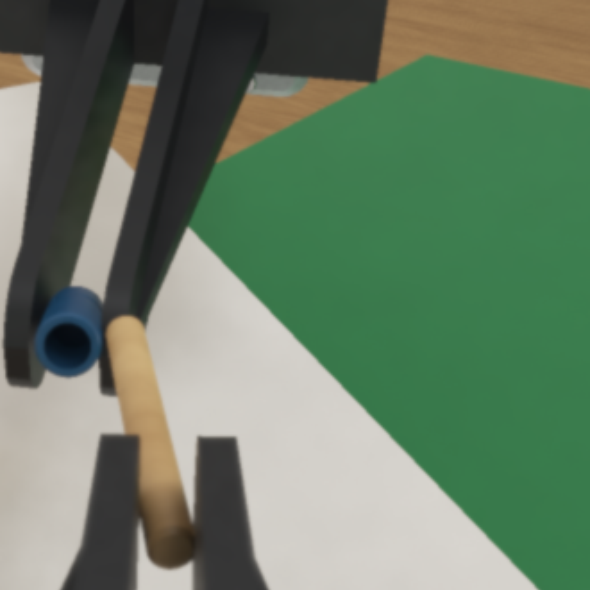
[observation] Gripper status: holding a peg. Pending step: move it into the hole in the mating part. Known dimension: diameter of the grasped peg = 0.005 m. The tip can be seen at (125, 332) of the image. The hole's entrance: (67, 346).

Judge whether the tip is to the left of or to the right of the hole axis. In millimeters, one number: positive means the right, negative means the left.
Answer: 8

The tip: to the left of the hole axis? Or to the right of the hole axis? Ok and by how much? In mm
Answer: 8 mm right

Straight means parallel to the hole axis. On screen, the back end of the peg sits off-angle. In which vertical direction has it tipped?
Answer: Down

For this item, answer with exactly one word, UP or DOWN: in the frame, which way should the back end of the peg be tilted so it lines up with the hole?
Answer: UP

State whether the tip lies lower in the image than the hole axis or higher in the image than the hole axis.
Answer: higher

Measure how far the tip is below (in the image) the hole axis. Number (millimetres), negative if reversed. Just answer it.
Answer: -3

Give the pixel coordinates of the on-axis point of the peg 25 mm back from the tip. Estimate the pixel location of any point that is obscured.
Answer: (144, 421)

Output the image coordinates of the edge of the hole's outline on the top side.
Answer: (67, 322)

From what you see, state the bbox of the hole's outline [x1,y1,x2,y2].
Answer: [43, 322, 91, 369]

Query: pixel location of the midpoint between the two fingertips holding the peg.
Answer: (166, 498)

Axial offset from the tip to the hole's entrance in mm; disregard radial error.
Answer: Unclear from nearly end-on: probably 0 to 17 mm. A look from the side would help.

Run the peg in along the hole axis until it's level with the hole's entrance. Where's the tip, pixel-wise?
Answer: (125, 327)
